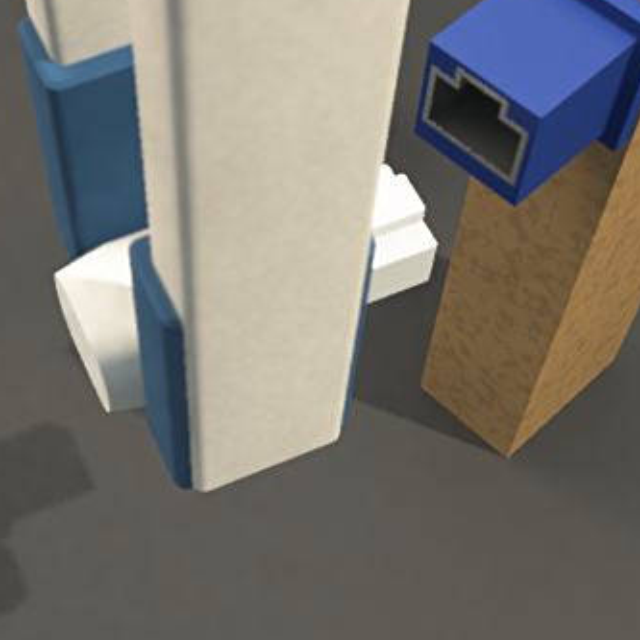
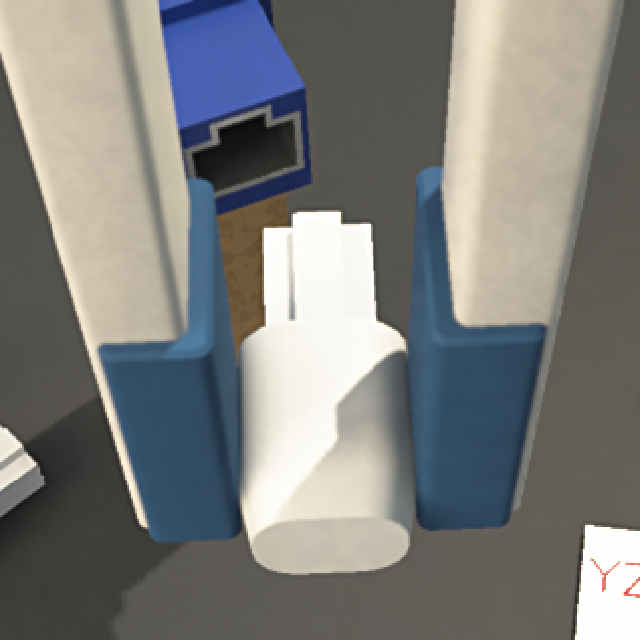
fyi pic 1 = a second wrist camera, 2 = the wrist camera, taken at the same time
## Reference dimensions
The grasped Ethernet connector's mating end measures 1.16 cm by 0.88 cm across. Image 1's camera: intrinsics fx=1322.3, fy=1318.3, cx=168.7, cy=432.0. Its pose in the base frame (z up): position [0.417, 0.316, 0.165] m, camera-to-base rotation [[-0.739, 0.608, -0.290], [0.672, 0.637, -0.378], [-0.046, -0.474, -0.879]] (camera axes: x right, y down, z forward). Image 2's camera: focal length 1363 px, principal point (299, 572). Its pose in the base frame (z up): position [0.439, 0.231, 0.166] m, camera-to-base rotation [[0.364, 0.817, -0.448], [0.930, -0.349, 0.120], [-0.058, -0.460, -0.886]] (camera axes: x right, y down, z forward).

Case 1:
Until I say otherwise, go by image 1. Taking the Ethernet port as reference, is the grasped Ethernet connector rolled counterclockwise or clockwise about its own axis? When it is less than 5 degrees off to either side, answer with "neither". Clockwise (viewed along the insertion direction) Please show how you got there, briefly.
Across its tip, its midline runs from (384, 183) to (434, 262)
Matched to the Ethernet port, that would run from (384, 183) to (434, 261)
So it's rolled about 1° clockwise
Answer: neither
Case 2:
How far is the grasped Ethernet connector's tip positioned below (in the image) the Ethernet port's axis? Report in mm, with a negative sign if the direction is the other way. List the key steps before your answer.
Tip at (409, 222), Ethernet port at (473, 126)
Gap along the axis ≈ 13.6 mm
Pushed straight in, it lands at (492, 153)
Its miss has a component of 33.7 px down in the image
Scale that way ≈ 8.96 px/mm
Offset = 33.7 / 8.96 = 3.8 mm
Answer: 3.8
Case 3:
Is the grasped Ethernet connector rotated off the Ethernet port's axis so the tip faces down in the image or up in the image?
Down
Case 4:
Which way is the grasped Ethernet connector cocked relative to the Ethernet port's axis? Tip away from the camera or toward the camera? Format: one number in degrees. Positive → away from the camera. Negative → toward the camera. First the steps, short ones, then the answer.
If it were straight, the grasped Ethernet connector would be seen about 60° from end-on
It's seen about 69° from end-on
Its rear end leans 69 - 60 = 9° away from the camera, so its tip points toward the camera
Answer: -9
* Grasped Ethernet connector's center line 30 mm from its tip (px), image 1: (153, 316)
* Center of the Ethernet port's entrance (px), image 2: (246, 158)
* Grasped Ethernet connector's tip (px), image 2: (317, 245)
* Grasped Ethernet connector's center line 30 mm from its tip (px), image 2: (327, 475)
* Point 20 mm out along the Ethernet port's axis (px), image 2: (310, 285)
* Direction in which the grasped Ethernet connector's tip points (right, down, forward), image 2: [-0.03, -0.89, 0.46]
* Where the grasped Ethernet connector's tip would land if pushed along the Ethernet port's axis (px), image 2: (273, 161)
